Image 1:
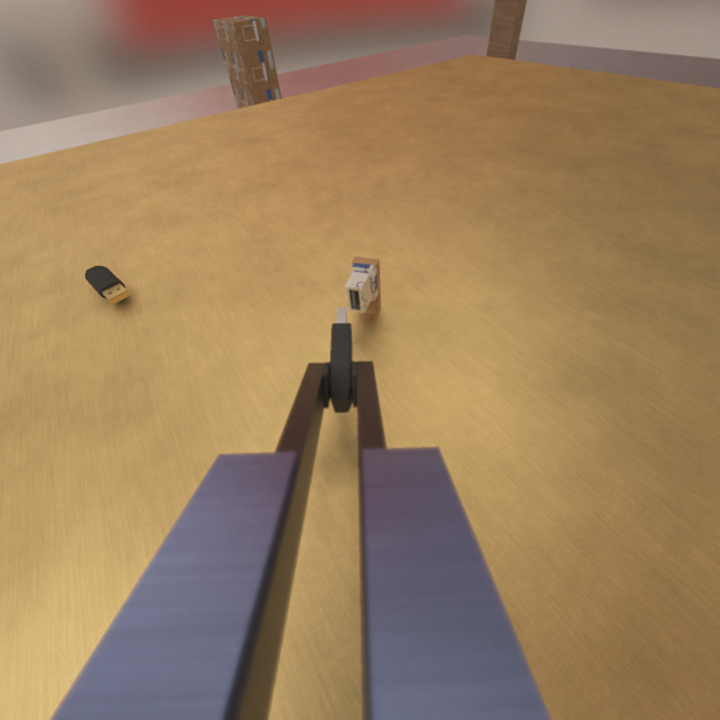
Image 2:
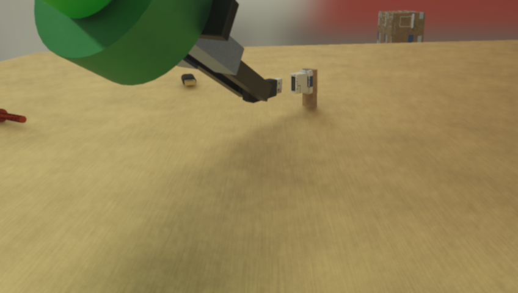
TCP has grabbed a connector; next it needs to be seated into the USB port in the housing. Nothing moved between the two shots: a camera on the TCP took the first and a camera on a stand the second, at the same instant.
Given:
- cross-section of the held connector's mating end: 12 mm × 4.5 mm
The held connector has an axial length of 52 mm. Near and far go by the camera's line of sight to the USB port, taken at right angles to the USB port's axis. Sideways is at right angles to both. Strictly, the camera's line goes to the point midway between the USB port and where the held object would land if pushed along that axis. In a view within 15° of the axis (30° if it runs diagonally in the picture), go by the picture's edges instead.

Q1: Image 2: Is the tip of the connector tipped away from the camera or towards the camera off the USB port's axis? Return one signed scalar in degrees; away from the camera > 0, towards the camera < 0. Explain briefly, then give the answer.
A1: If it were straight, the connector would be seen about 51° from end-on
It's seen about 30° from end-on
Its rear end leans 51 - 30 = 21° towards the camera, so its tip points away from the camera
=> +21
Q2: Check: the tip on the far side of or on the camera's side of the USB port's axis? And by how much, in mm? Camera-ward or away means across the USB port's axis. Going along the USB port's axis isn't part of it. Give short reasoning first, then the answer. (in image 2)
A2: Image 2: tip at (279, 85), USB port at (293, 83)
Image 1: tip at (342, 316), USB port at (354, 300)
Let g be the gap along the axis, d the offset away from image 2's camera, and s the offset downward in image 2
s ≈ -0.9 mm
In image 2 it looks 11.4 mm out along the axis: 0.75 g + 0.66 d = 11.4
In image 1 it looks -1.5 mm across the axis (right is positive): -0.76 d + 0.64 s = -1.5
Solving: g = 14.1 mm, d = 1.2 mm
=> 1.2 mm to the far side
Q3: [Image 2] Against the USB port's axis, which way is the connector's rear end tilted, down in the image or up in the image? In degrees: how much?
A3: 3 deg down
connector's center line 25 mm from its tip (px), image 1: (341, 354)
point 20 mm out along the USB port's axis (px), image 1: (340, 326)
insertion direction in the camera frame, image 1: [0.32, -0.73, 0.61]
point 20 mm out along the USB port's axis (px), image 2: (275, 87)
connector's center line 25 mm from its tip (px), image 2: (264, 89)
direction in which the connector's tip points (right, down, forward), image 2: [0.53, -0.25, 0.81]
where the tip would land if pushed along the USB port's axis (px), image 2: (292, 82)
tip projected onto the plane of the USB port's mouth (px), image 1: (352, 298)
